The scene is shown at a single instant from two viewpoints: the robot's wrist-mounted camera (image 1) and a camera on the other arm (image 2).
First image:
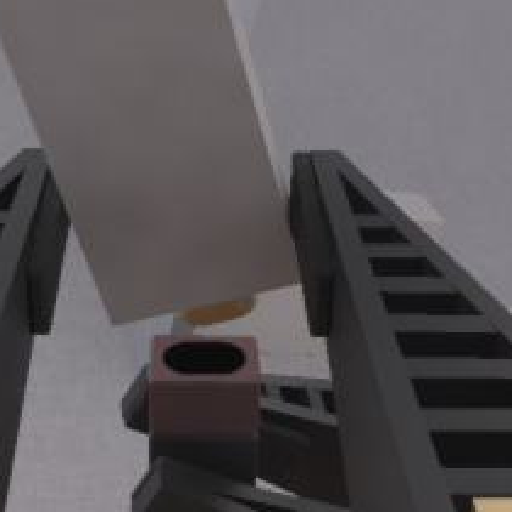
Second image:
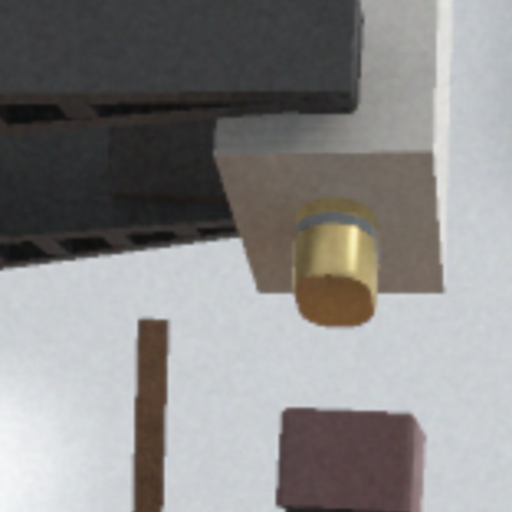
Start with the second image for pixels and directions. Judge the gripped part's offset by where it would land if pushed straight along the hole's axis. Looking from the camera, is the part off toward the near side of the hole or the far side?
Near side

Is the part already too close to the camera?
Yes

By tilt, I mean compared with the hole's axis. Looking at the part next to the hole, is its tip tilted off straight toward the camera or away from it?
Its tip is tilted off toward the camera.

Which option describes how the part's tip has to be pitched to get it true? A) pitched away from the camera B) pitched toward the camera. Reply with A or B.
A

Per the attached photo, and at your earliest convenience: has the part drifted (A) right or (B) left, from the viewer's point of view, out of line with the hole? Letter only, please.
B

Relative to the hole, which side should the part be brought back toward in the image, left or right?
Right

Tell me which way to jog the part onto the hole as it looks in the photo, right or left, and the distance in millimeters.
Right, 2 millimeters
